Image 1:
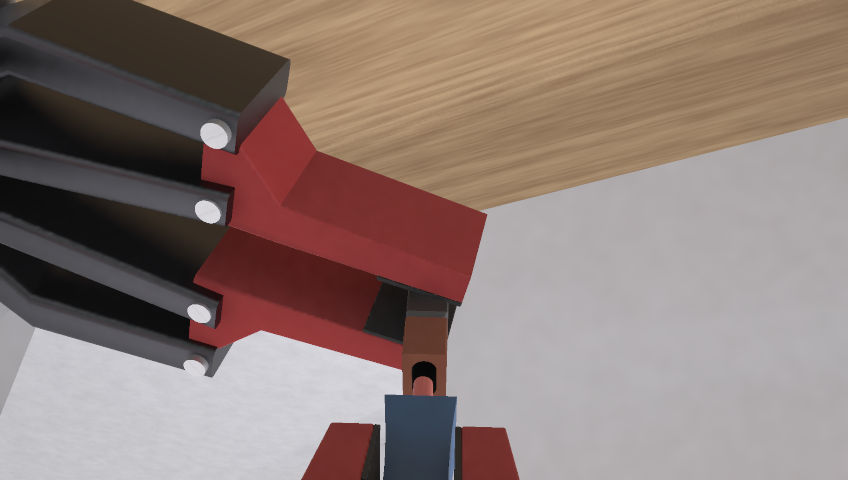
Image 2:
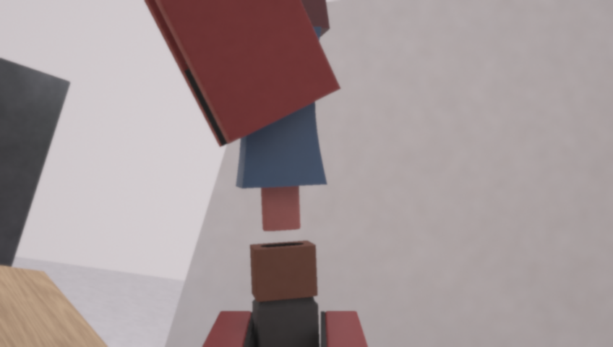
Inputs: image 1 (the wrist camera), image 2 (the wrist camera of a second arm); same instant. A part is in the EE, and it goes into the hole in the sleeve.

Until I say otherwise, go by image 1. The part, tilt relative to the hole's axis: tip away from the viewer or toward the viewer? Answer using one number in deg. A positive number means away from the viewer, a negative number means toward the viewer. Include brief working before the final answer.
Tip at (423, 391)
10 mm back along its center line: (420, 440)
If it were straight, that would be at (420, 440)
The difference has a component of 0.0 px toward the viewer
At about 4.47 px/mm, that's 0.0 / 4.47 = 0.0 mm
Its rear end leans asin(0.0 / 10) = 0° that way
Answer: 0
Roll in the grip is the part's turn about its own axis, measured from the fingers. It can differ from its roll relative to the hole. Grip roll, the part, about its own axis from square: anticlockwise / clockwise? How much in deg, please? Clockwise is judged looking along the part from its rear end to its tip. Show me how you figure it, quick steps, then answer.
Across its tip, its midline runs from (413, 391) to (433, 391)
Square in the fingers, that would run from (413, 391) to (433, 391)
So it's rolled about 0°
Answer: 0°
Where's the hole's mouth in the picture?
(424, 378)
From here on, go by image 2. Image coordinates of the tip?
(281, 229)
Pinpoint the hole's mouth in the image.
(282, 244)
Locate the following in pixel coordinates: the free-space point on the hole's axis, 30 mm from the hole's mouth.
(275, 79)
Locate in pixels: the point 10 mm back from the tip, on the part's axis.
(279, 174)
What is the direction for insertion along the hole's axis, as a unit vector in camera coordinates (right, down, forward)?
[0.04, 1.00, 0.02]
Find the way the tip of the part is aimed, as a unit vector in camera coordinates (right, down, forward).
[0.04, 1.00, 0.02]
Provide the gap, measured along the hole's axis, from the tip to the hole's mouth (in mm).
2.8 mm
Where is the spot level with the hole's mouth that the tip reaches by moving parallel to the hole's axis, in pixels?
(282, 244)
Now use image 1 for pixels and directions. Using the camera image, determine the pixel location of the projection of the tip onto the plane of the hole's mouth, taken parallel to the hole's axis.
(424, 378)
